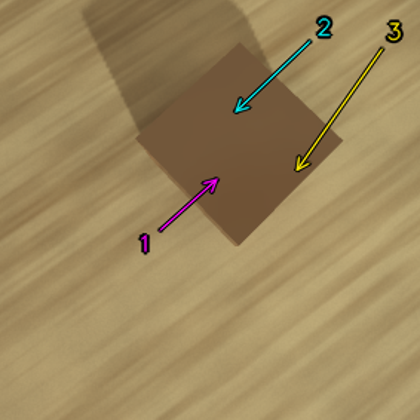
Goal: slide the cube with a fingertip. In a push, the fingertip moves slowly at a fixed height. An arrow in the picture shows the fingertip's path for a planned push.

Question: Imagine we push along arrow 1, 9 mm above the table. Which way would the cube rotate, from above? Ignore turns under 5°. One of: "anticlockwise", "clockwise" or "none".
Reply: none
